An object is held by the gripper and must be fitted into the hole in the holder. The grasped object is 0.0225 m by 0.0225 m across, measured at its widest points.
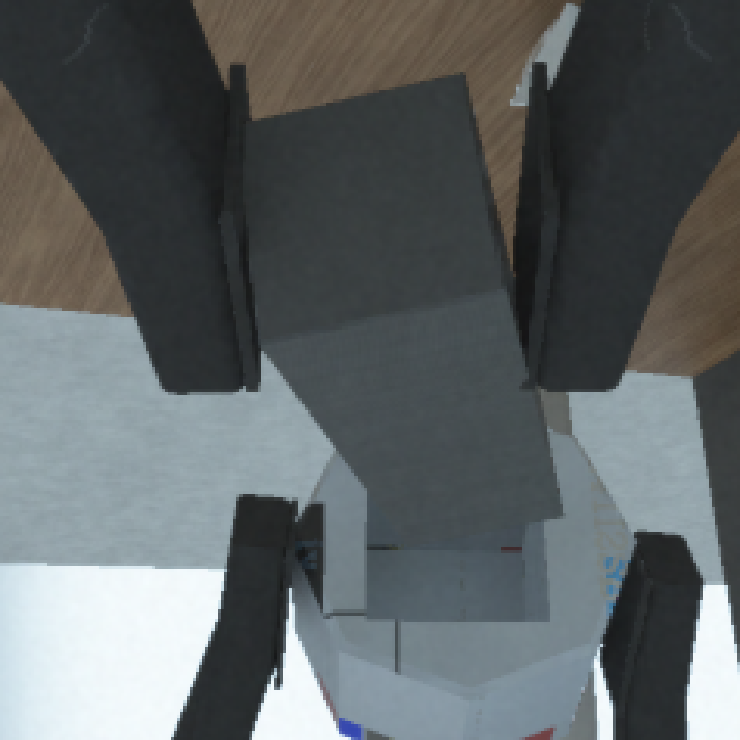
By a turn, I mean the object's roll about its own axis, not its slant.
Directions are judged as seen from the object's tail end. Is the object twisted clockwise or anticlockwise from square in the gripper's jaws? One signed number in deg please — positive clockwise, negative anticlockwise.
-8
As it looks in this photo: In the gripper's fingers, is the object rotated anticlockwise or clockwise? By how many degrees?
Anticlockwise, 8 degrees
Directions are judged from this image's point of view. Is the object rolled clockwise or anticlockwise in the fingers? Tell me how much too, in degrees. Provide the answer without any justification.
Anticlockwise, 8 degrees
